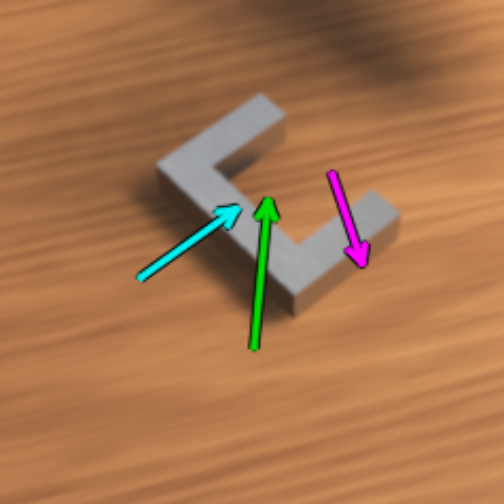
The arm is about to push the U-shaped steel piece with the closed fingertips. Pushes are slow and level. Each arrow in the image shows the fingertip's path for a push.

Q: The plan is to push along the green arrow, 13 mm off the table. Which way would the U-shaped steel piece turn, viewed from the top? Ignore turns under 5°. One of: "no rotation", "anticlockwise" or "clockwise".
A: anticlockwise
